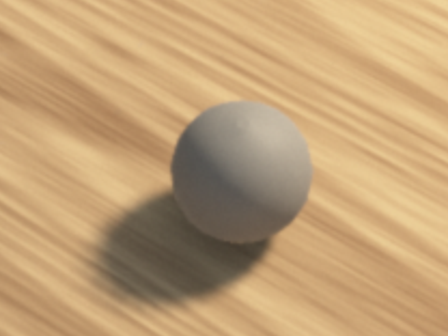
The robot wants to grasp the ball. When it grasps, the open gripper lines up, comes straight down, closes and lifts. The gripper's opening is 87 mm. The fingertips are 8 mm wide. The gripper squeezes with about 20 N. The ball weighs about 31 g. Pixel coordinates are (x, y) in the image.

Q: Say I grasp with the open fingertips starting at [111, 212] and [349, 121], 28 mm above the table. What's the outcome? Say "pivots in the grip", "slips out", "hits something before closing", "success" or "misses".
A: success
